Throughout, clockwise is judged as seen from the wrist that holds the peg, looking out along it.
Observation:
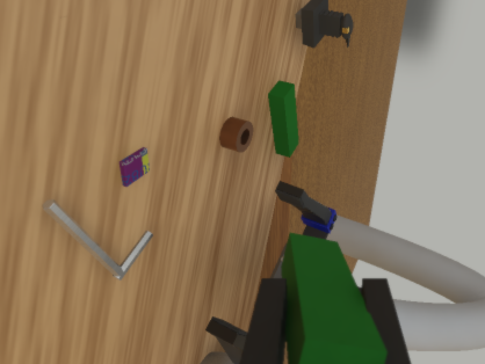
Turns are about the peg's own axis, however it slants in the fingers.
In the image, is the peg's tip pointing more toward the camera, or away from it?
Away
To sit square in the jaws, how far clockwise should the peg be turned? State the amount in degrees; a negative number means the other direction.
-14
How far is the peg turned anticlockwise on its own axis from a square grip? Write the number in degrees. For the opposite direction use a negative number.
-14
